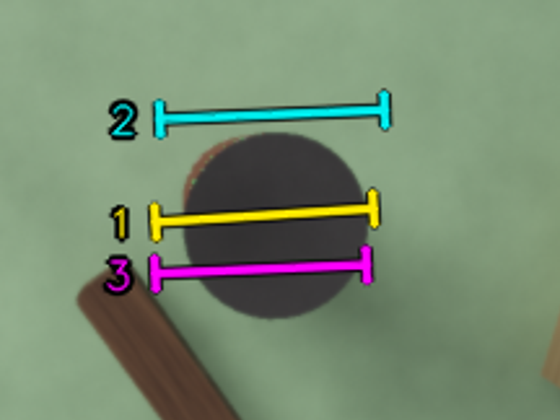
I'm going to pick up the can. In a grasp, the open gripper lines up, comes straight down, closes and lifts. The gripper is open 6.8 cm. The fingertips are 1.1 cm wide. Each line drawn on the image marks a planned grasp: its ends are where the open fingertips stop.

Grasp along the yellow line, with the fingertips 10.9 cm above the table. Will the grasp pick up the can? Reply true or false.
true
